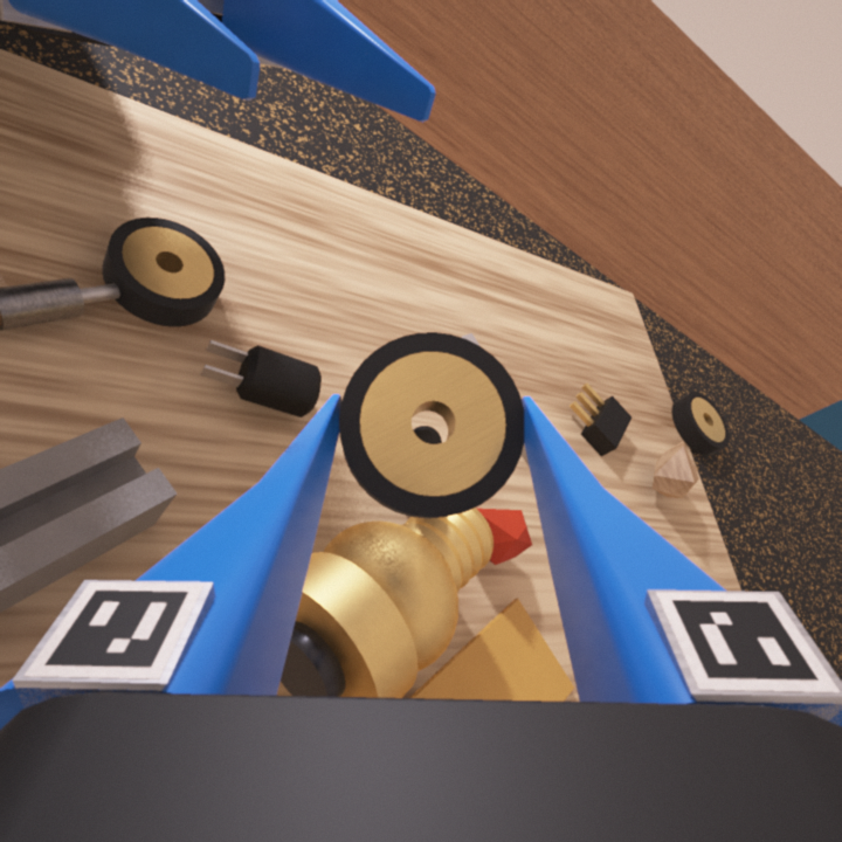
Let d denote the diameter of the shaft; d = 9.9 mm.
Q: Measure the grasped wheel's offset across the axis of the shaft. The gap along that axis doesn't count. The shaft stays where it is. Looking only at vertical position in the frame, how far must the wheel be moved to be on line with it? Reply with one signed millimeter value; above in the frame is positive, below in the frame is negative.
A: -2 mm

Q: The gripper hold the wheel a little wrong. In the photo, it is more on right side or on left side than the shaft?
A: Right side

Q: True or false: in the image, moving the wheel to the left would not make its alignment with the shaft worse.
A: True

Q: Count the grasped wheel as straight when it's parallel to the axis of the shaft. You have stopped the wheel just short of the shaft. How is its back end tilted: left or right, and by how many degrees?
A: Right, 6.4°

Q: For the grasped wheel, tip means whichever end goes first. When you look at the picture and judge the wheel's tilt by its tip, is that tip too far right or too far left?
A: The tip is too far left.

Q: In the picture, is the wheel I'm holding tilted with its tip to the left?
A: Yes
